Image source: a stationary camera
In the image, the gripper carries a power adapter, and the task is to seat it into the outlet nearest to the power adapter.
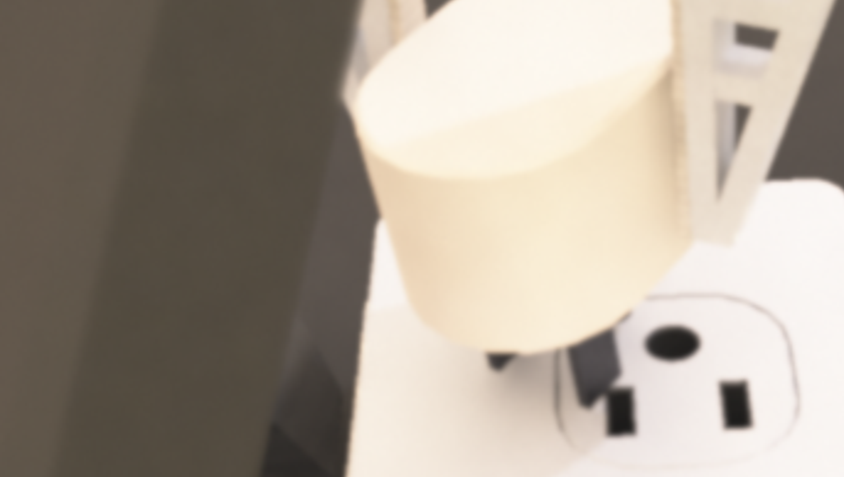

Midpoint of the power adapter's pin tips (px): (583, 345)
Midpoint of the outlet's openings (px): (675, 377)
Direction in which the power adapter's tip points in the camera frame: [0.12, 0.73, 0.67]
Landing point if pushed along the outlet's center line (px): (583, 353)
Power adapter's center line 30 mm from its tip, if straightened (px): (566, 124)
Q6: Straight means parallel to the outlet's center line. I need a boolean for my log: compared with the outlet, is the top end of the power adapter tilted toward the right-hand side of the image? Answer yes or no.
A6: no
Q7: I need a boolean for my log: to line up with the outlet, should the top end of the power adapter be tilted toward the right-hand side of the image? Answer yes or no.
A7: yes
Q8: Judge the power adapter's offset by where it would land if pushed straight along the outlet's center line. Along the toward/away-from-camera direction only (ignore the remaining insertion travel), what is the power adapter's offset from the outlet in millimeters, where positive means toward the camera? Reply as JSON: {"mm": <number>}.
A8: {"mm": -5.0}
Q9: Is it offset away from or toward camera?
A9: Away
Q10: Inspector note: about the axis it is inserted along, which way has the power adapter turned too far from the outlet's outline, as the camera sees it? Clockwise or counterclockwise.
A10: clockwise
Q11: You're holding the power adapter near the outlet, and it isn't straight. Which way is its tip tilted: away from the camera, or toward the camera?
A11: away
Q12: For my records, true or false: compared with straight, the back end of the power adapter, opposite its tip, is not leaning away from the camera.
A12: True
